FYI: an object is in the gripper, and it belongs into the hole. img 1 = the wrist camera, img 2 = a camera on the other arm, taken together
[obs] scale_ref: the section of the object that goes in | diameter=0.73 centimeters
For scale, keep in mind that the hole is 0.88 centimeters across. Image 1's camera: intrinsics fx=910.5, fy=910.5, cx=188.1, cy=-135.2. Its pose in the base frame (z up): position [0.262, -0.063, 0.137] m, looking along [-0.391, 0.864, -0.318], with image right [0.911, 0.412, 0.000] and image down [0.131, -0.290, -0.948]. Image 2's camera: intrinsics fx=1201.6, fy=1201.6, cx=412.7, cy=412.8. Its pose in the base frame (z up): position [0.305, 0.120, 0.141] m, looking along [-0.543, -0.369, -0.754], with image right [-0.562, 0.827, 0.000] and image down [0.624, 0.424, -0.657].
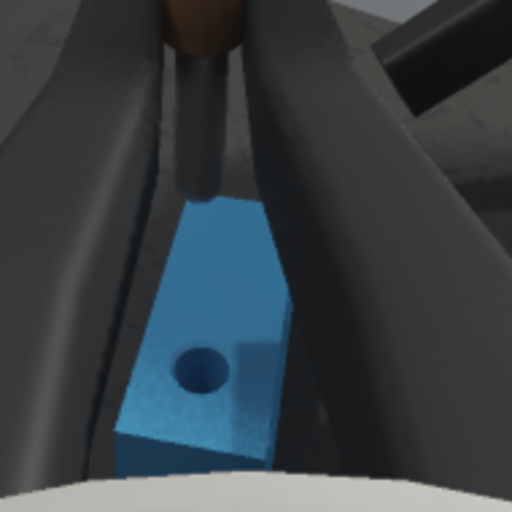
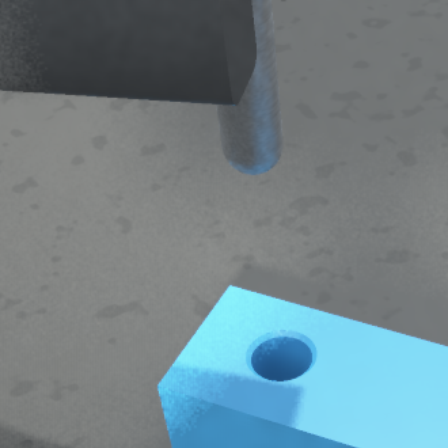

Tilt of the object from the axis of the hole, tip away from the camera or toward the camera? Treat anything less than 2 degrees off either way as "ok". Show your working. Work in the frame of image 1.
Tip at (198, 198)
30 mm back along its center line: (203, 9)
If it were straight, that would be at (199, 11)
The difference has a component of 2.1 px away from the camera
At about 3.51 px/mm, that's 2.1 / 3.51 = 0.6 mm
Its rear end leans asin(0.6 / 30) = 1° that way, so its tip points toward the camera
Final answer: ok
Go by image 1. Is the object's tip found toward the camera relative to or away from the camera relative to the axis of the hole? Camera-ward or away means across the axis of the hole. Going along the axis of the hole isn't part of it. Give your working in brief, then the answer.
Image 1: tip at (198, 198), hole at (201, 366)
Image 2: tip at (255, 167), hole at (281, 355)
Let g be the gap along the axis, d the offset away from image 1's camera, and s the offset to the right in image 1
s ≈ -0.6 mm
In image 1 it looks 21.3 mm out along the axis: 0.68 g + 0.74 d = 21.3
In image 2 it looks 23.0 mm out along the axis: 0.7 g - 0.24 d - 0.67 s = 23.0
Solving: g = 32.1 mm, d = -0.7 mm
Final answer: Toward
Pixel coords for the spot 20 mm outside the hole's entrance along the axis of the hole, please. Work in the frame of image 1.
(202, 262)
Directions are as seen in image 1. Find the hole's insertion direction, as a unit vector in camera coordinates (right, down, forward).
[0.00, 0.95, 0.32]
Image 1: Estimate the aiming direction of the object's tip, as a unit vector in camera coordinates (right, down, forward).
[-0.02, 0.95, 0.30]
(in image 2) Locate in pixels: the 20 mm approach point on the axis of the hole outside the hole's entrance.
(268, 247)
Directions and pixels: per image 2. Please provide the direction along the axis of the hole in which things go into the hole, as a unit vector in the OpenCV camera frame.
[0.00, 0.66, 0.75]
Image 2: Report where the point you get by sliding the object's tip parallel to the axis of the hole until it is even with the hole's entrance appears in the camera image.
(277, 351)
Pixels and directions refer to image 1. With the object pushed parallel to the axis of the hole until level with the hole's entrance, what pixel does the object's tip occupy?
(197, 370)
